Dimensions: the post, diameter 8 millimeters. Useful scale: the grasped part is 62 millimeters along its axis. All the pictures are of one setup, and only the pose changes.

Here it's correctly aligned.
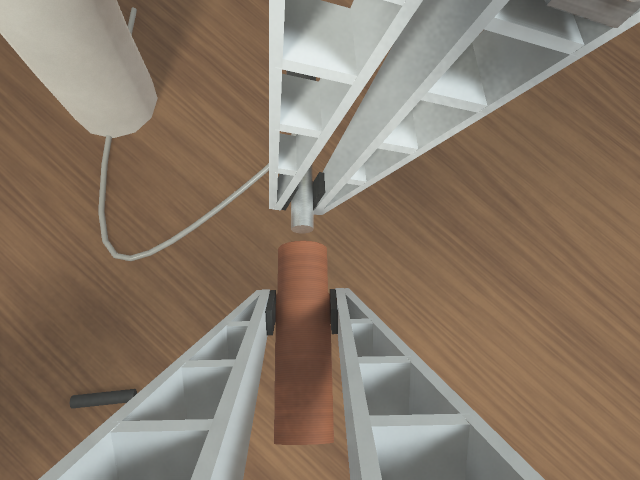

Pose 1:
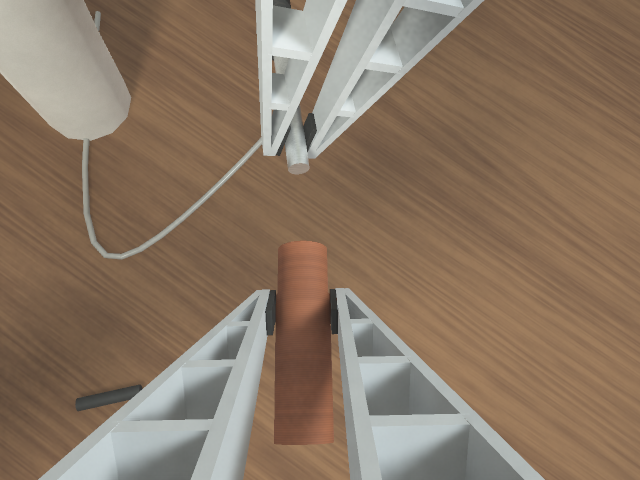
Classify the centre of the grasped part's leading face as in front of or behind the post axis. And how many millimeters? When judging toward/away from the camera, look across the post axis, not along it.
2.5 mm behind
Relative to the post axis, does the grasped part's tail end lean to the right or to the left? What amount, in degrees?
7 degrees left
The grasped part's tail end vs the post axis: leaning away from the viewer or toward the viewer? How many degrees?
1 degree away
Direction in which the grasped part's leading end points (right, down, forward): [-0.02, -0.94, 0.35]
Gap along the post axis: 30.4 mm

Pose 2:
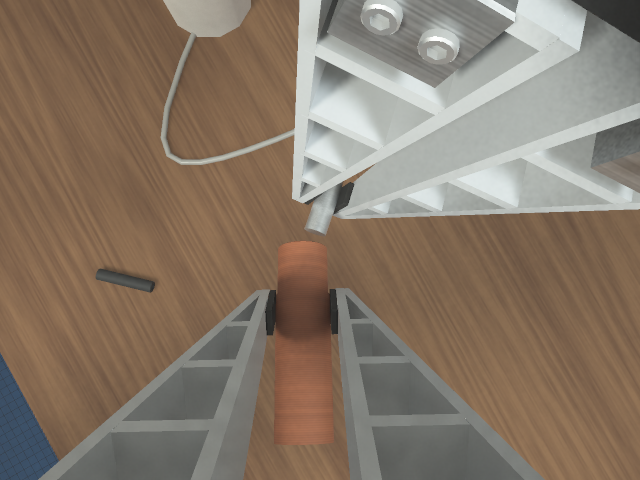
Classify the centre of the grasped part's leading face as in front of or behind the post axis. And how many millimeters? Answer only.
0.9 mm in front
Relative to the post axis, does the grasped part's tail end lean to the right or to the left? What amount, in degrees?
18 degrees right
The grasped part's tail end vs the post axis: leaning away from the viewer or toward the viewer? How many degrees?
12 degrees toward
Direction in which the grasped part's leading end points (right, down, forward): [-0.02, -0.94, 0.35]
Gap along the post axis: 7.2 mm

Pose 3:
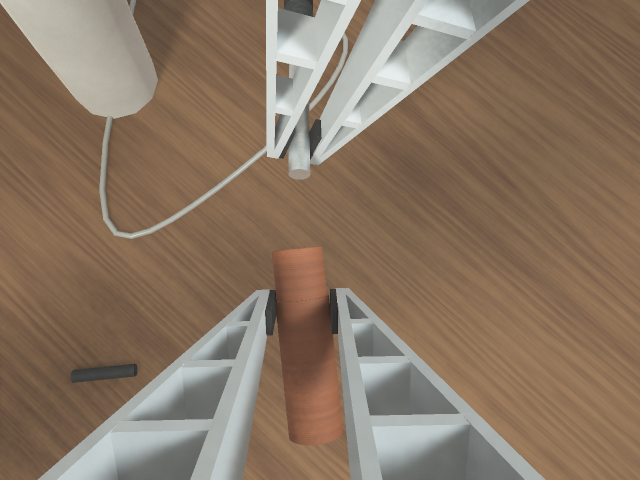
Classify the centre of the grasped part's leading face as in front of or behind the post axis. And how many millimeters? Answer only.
2.7 mm in front
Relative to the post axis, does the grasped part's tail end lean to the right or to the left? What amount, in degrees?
6 degrees right
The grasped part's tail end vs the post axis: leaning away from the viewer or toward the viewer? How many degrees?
20 degrees away
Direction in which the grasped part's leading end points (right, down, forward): [-0.10, -0.99, 0.01]
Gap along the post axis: 29.6 mm

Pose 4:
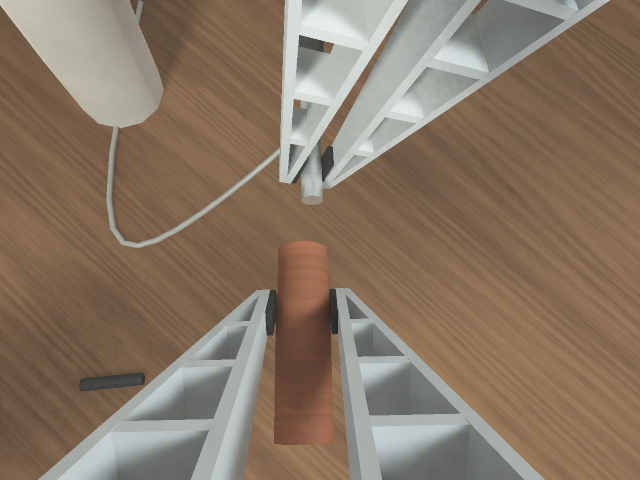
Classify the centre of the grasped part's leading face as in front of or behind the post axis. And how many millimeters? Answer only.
3.5 mm in front
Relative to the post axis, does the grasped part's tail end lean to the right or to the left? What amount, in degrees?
0 degrees
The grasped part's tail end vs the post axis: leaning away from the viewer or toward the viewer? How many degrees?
0 degrees
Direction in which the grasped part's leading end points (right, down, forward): [-0.02, -0.94, 0.35]
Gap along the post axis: 20.3 mm

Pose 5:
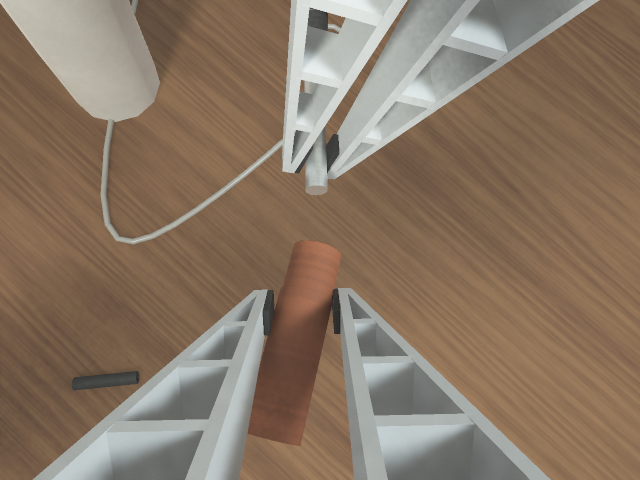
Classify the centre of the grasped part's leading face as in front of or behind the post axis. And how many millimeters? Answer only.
4.3 mm behind
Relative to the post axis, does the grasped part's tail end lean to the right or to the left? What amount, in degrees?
14 degrees left
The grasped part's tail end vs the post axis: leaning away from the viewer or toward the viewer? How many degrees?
2 degrees toward
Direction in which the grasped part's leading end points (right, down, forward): [0.22, -0.90, 0.36]
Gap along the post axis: 21.2 mm

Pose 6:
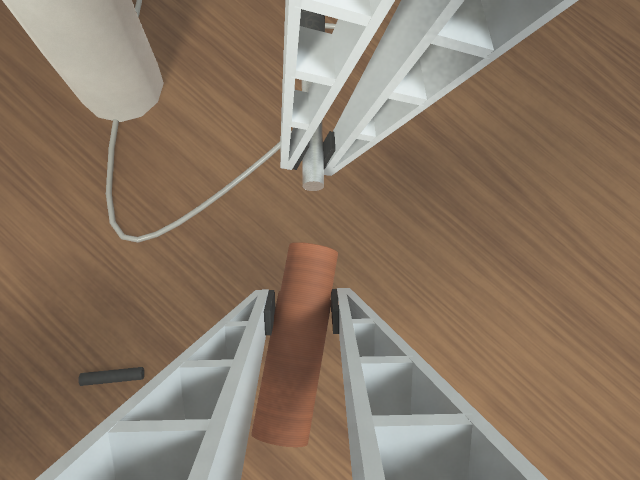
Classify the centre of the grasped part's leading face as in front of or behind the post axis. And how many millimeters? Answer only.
2.5 mm in front
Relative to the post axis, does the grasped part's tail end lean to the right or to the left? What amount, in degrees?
11 degrees left
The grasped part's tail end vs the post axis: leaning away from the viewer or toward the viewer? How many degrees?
9 degrees away
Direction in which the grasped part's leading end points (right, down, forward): [0.17, -0.96, 0.20]
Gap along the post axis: 25.1 mm

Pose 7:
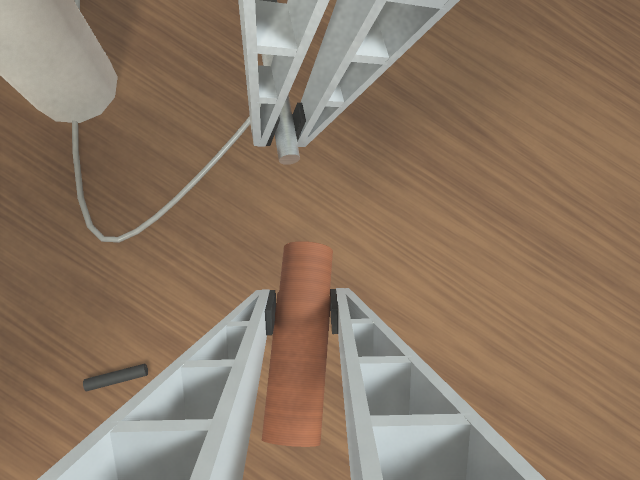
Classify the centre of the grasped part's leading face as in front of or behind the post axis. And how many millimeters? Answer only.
0.8 mm in front
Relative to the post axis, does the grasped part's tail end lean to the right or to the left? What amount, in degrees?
14 degrees left
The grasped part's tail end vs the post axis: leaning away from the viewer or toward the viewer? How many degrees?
0 degrees
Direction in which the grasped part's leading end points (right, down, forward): [0.08, -0.95, 0.29]
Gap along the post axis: 35.3 mm
